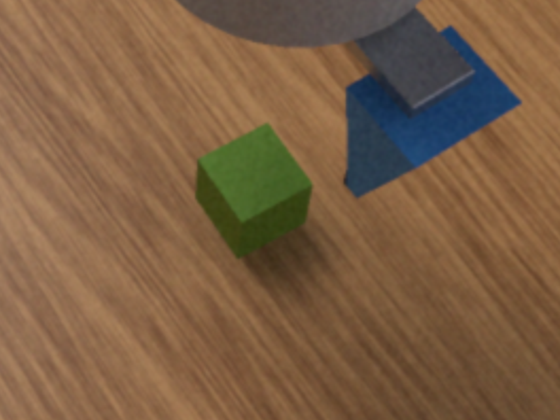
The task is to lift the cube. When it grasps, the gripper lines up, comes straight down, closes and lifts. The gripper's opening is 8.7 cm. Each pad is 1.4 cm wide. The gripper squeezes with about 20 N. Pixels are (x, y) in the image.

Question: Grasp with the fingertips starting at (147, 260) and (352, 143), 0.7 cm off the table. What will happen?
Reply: It's held firmly, and lifts cleanly.
